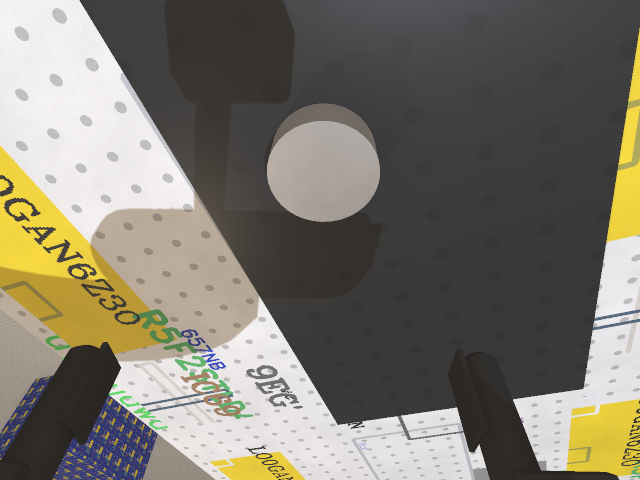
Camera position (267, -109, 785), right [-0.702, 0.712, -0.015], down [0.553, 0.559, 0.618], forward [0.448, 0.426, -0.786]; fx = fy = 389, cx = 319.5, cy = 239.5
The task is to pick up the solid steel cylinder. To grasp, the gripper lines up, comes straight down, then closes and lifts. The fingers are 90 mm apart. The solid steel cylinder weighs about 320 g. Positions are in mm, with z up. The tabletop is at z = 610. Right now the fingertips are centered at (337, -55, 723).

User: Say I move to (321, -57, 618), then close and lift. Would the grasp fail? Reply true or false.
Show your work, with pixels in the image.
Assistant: Open fingertips: (224, 142) and (421, 145)
Their height above the table: 8 mm
Way in: clear.
The fingers overlap it by 13 mm from their tips.
Width at the pads: 48 mm
Once gripped, the pads press on it about 5° from head-on.
Weight: about 320 g
Center of mass: (323, 165), 9 mm horizontally from the middle of where it's gripped
The pads can hold that.
Answer: false
